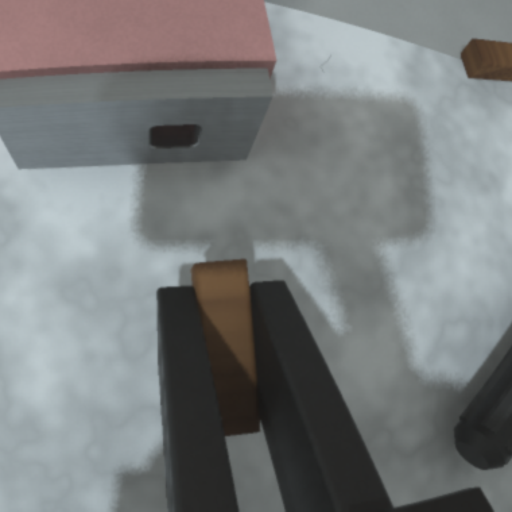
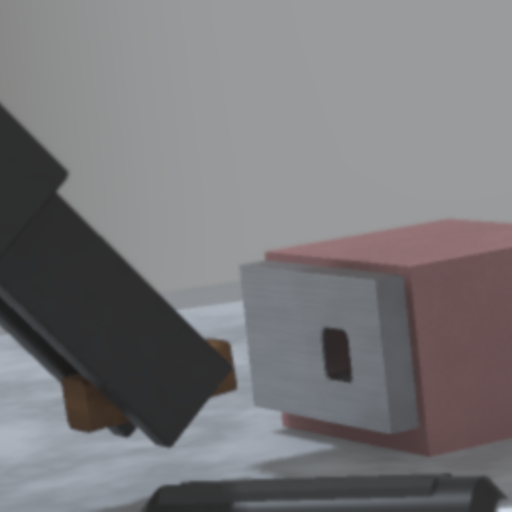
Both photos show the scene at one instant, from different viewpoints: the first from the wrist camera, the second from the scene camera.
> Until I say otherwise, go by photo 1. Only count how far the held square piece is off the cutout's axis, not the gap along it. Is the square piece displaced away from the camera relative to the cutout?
No
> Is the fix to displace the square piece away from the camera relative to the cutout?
Yes
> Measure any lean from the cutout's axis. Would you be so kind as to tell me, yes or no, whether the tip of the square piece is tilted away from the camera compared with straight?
No
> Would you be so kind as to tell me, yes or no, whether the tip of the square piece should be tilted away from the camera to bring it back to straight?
Yes
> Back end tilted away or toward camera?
away
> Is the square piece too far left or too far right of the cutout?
right
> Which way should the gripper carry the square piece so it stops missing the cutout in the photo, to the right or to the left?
It should carry it to the left.
